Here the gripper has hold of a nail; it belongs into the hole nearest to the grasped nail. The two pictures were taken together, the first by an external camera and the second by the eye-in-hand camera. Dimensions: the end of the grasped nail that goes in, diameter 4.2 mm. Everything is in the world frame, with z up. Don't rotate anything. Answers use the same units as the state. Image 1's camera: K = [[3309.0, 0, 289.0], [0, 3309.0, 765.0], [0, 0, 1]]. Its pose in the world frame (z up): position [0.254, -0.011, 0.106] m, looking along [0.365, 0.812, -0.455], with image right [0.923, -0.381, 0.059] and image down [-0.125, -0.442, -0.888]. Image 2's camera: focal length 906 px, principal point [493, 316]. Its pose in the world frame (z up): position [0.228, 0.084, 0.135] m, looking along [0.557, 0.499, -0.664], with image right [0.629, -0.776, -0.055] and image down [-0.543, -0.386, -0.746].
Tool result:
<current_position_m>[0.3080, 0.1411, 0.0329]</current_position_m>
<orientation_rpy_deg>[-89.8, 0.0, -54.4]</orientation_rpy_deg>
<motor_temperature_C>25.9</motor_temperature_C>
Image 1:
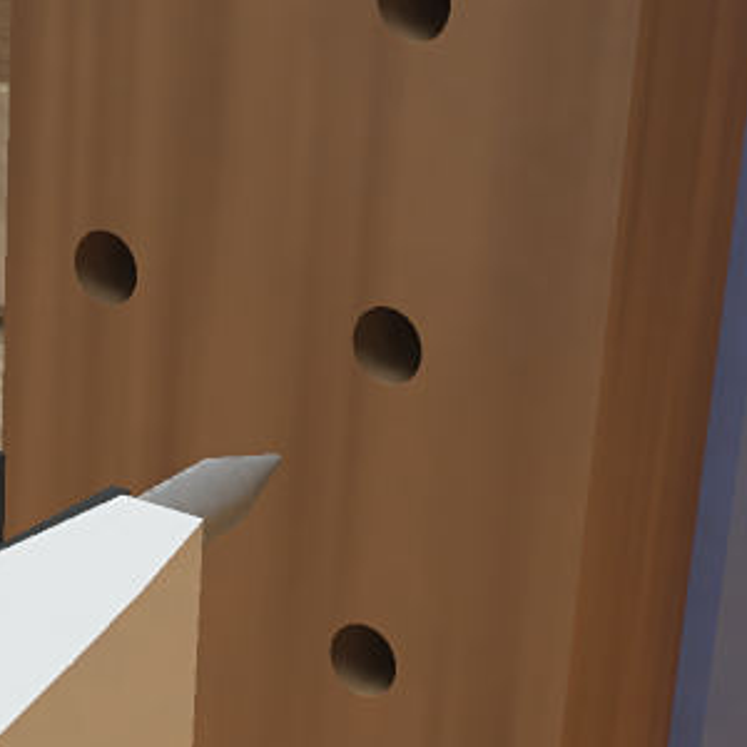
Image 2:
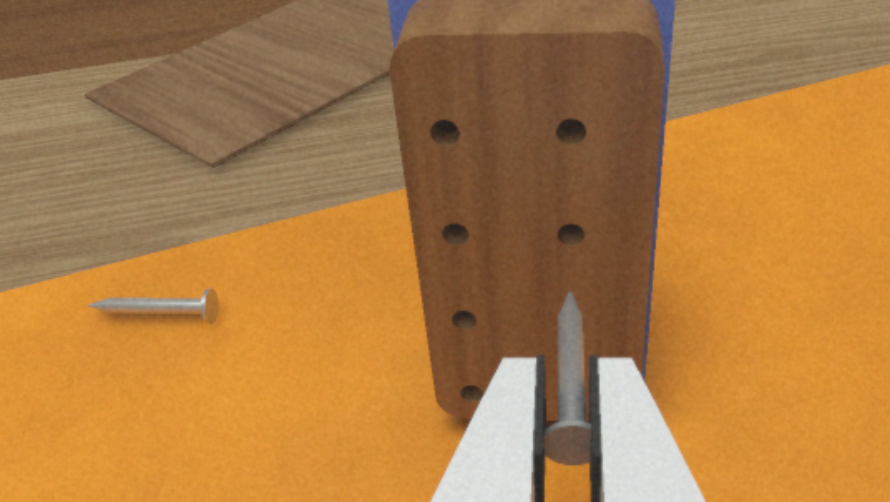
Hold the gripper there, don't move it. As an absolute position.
[0.3080, 0.1411, 0.0329]
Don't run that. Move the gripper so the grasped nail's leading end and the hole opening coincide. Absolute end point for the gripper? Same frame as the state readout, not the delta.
[0.3176, 0.1477, 0.0367]
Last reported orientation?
[-89.8, 0.0, -54.4]
